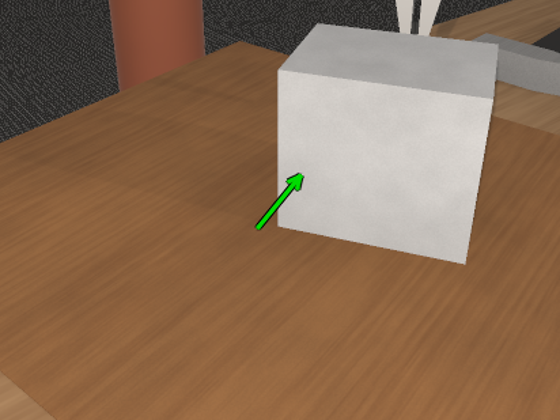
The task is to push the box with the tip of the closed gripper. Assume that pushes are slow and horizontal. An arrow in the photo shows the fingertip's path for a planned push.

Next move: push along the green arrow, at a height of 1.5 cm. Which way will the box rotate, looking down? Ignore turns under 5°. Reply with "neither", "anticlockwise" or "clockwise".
clockwise
